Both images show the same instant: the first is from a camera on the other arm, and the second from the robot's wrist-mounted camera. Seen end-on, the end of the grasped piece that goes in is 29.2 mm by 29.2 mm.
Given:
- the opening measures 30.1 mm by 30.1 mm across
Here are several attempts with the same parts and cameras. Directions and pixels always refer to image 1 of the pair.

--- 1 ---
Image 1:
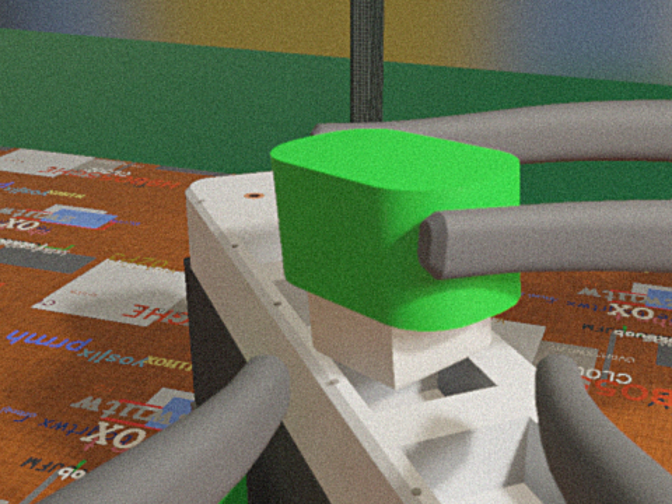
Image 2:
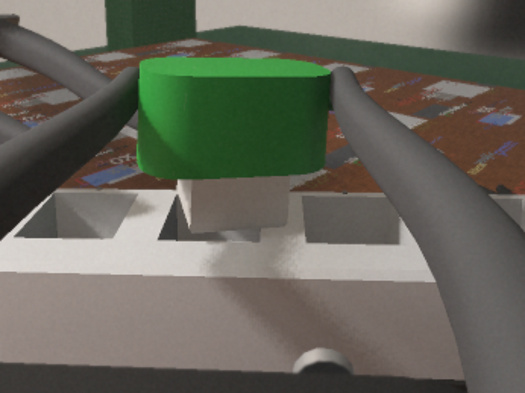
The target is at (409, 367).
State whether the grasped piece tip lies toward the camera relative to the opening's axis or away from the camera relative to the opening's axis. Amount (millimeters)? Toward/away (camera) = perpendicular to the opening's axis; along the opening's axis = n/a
away, 4 mm
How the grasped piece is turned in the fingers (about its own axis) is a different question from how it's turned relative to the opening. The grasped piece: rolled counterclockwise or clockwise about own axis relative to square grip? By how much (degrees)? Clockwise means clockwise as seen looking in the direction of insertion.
counterclockwise, 18 degrees

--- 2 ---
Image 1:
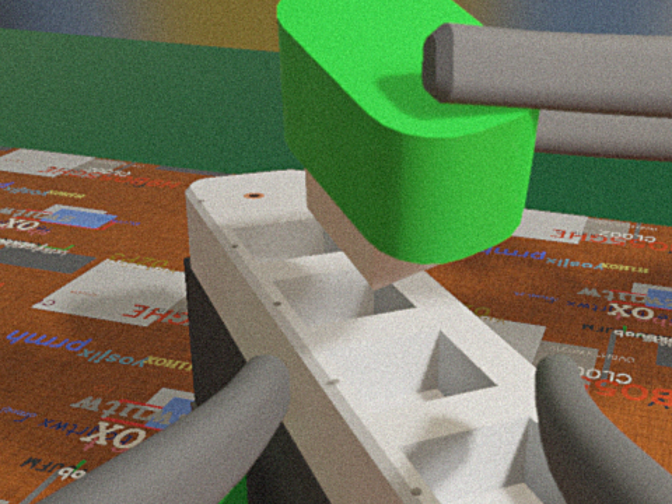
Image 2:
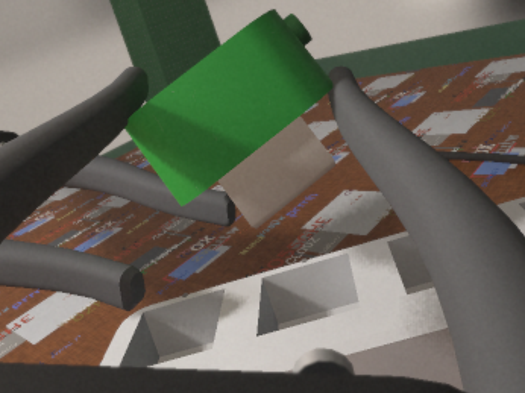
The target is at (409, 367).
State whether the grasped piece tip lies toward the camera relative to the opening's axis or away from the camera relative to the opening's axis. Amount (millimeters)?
away, 6 mm
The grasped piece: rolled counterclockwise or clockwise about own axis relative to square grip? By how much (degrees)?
counterclockwise, 3 degrees

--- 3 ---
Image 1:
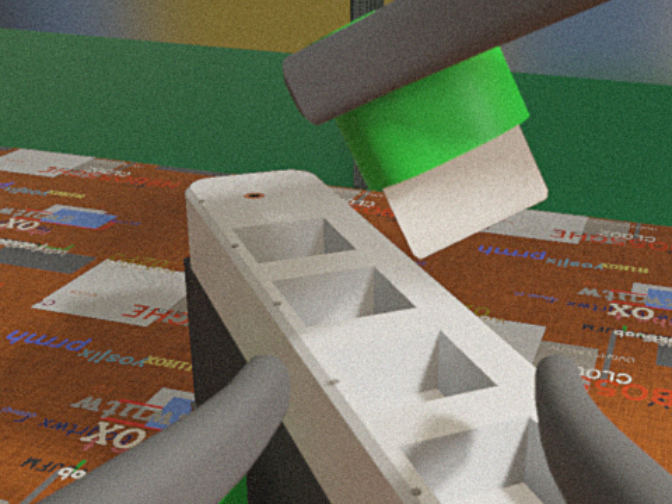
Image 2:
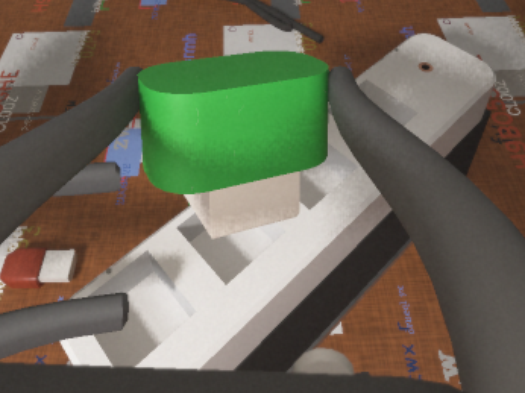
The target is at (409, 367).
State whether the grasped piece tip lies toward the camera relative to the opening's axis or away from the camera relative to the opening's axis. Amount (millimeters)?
away, 1 mm
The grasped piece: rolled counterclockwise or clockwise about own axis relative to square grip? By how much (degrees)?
counterclockwise, 27 degrees

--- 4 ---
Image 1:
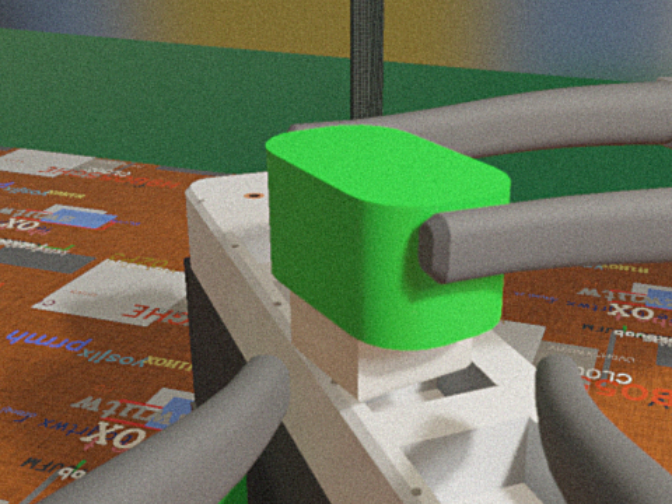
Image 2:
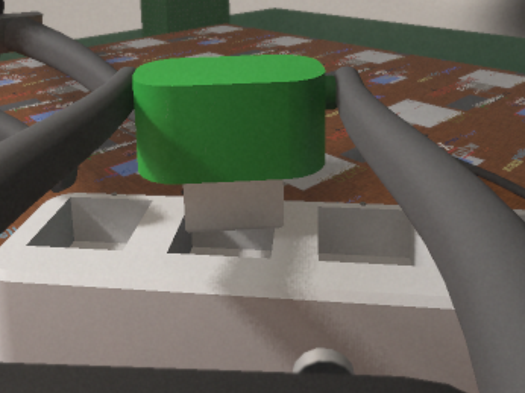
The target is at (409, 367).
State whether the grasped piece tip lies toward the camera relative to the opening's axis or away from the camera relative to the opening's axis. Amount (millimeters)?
toward, 2 mm
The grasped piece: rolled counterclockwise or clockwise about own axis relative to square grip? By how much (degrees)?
counterclockwise, 6 degrees

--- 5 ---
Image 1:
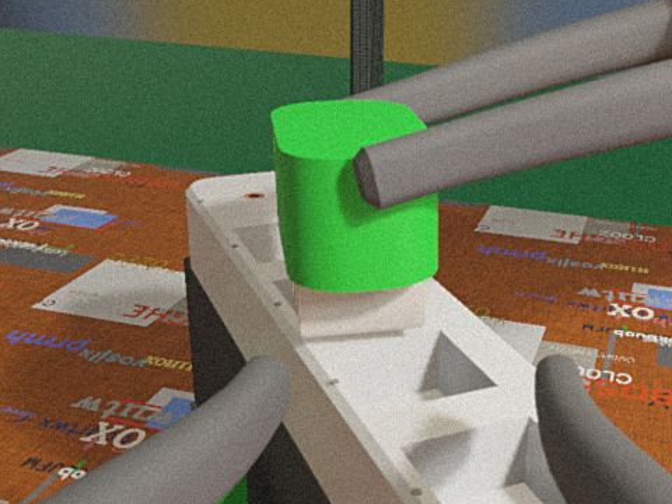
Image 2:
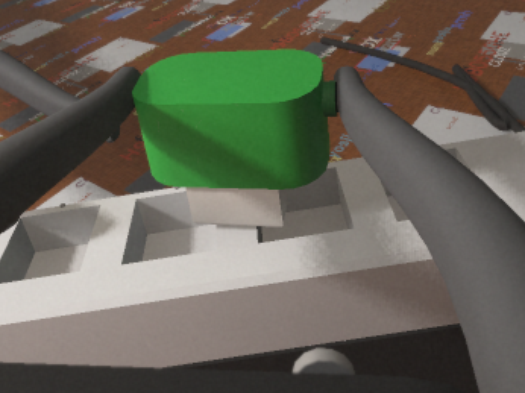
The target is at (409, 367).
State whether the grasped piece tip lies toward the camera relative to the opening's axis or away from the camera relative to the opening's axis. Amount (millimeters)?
away, 23 mm
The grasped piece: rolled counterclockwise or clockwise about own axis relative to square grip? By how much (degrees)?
clockwise, 9 degrees

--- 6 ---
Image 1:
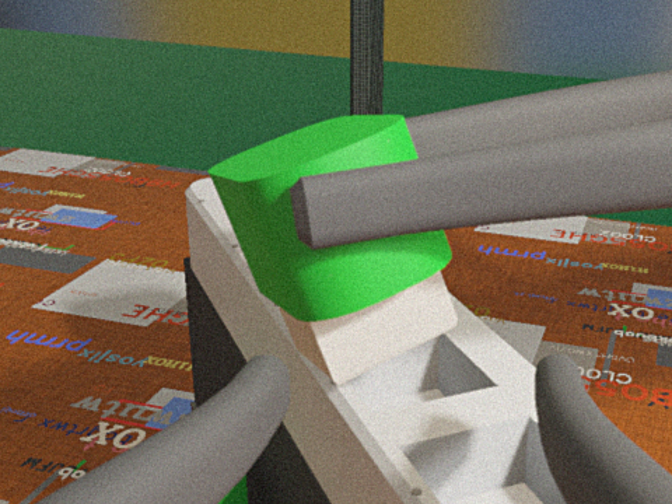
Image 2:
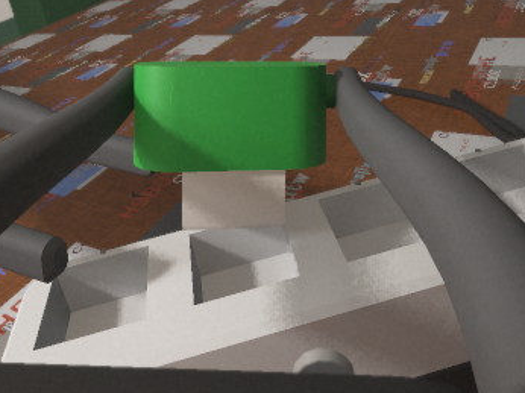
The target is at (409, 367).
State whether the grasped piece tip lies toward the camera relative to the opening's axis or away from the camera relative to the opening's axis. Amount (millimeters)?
toward, 4 mm
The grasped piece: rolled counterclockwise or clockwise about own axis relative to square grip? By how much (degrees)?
counterclockwise, 10 degrees
